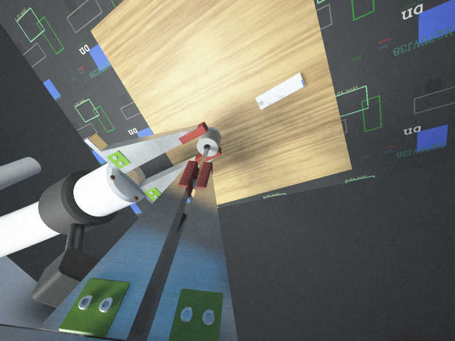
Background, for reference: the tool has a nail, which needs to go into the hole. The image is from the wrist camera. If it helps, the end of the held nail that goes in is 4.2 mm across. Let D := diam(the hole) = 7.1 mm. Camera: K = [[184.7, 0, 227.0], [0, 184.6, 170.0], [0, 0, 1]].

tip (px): (207, 147)
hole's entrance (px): (207, 147)
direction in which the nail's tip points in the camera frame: [0.09, -0.63, 0.77]
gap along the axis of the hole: 0.5 mm
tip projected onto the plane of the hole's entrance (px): (207, 147)
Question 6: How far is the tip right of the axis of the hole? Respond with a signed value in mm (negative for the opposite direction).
-0.3
